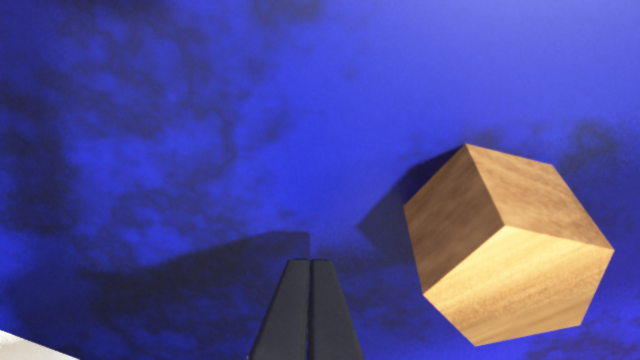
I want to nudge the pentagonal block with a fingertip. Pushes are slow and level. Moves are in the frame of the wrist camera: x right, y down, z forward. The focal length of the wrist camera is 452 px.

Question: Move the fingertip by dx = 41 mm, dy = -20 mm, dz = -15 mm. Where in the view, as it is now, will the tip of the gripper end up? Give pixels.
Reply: [472, 200]

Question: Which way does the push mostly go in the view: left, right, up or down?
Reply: right

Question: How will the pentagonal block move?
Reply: It slides, and turns clockwise by about 45° (seen from above).
